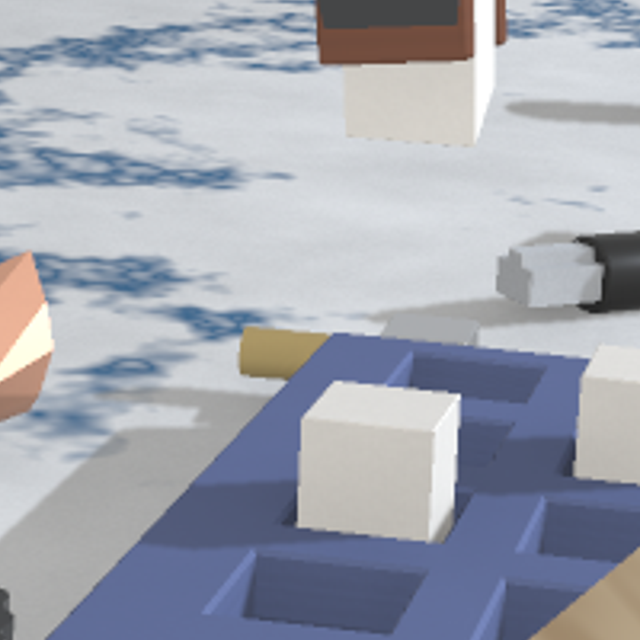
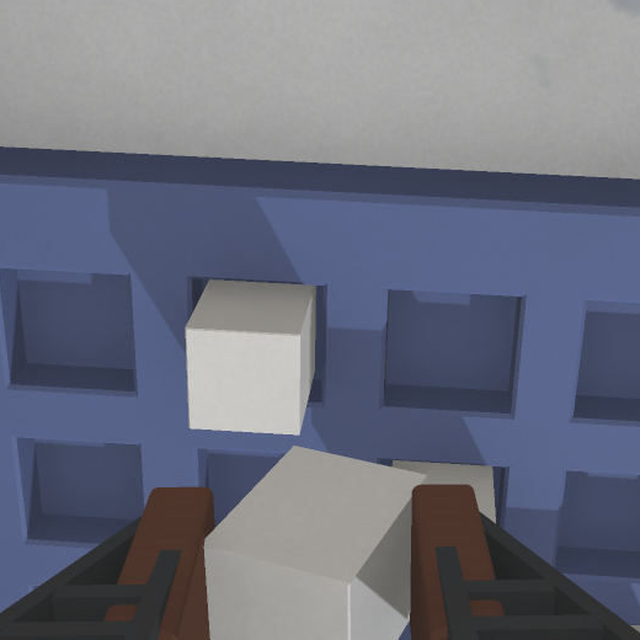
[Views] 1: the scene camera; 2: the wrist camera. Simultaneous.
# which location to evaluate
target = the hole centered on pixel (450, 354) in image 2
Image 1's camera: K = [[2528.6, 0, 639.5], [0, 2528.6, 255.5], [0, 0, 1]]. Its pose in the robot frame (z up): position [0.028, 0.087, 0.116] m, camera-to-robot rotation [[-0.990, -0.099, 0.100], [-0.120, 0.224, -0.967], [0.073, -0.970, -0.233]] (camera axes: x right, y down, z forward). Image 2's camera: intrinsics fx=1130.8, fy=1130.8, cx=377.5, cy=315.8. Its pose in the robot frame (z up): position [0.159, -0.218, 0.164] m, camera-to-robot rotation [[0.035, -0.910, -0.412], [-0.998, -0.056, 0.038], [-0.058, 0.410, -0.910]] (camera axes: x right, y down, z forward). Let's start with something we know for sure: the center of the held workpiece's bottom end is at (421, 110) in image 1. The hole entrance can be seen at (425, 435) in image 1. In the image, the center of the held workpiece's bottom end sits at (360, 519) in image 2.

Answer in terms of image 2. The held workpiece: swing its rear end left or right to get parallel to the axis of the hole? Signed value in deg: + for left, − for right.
-19

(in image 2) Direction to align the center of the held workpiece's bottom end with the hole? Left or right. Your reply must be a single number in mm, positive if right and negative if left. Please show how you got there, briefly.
Leading end at (360, 519), hole at (450, 354)
Gap along the axis ≈ 44.7 mm
Pushed straight in, it lands at (382, 345)
Its miss has a component of 69.1 px left
Scale that way ≈ 6.82 px/mm
Offset = 69.1 / 6.82 = 10.1 mm
Final answer: +10.1

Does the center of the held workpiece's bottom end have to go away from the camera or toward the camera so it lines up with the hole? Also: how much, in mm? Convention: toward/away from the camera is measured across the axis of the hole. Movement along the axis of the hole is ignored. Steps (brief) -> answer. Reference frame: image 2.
Image 2: leading end at (360, 519), hole at (450, 354)
Image 1: leading end at (421, 110), hole at (425, 435)
Let g be the gap along the axis, d the offset away from image 2's camera, and s the offset to the right in image 2
s ≈ -10.1 mm
In image 2 it looks 18.3 mm out along the axis: 0.44 g + 0.9 d + 0.06 s = 18.3
In image 1 it looks 39.5 mm out along the axis: 0.95 g - 0.06 d + 0.3 s = 39.5
Solving: g = 44.7 mm, d = -0.9 mm
Final answer: 0.9 mm away
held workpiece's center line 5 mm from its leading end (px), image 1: (420, 74)
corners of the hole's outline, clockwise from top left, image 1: (370, 407), (511, 422), (485, 466), (336, 449)
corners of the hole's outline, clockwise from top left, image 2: (387, 290), (522, 298), (510, 415), (382, 408)
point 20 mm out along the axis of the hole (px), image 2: (450, 422)
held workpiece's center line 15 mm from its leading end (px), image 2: (300, 598)
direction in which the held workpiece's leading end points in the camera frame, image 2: [0.39, -0.37, 0.84]
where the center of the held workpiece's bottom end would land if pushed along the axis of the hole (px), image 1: (402, 458)
